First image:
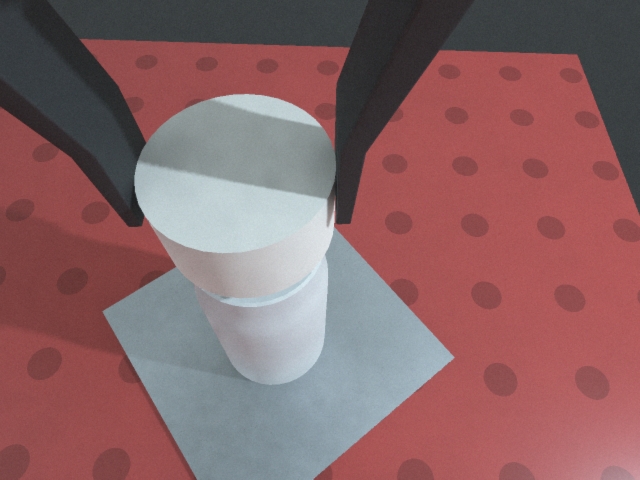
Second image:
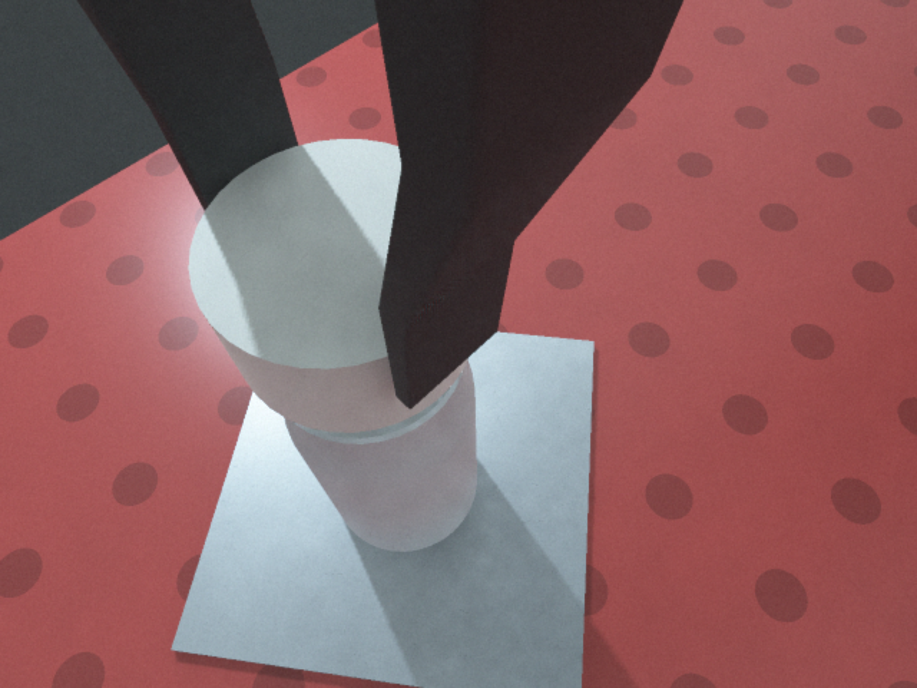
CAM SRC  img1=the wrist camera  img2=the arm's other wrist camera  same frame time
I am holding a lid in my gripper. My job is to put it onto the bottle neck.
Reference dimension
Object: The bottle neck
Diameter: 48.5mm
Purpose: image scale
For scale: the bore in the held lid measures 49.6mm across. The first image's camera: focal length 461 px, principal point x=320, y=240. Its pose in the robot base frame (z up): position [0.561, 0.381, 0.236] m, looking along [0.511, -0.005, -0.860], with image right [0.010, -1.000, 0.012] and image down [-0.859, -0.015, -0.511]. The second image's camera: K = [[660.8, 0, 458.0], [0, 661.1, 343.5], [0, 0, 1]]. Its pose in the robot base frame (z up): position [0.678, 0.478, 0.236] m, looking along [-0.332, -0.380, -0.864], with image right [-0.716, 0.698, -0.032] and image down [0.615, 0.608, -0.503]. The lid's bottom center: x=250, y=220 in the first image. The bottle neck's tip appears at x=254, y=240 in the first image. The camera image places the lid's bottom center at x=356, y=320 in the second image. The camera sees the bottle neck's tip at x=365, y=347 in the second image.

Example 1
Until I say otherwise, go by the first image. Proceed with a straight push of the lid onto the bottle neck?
Yes. It's lined up and straight, so slide it straight on.
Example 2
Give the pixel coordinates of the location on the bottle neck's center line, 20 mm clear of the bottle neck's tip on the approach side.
x=247, y=207
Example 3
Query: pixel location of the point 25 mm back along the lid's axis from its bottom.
x=237, y=172
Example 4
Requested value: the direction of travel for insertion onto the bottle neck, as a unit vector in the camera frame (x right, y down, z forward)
[-0.01, 0.51, 0.86]
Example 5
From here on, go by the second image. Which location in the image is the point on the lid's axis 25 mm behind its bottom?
x=337, y=251
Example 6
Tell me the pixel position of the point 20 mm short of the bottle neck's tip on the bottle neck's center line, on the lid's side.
x=350, y=300
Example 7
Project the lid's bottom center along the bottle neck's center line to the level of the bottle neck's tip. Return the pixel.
x=364, y=347
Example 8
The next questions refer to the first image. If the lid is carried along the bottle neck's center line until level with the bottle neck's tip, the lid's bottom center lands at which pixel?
x=254, y=240
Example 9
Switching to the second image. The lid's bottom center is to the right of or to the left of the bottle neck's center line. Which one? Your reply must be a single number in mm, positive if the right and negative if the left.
-0.1
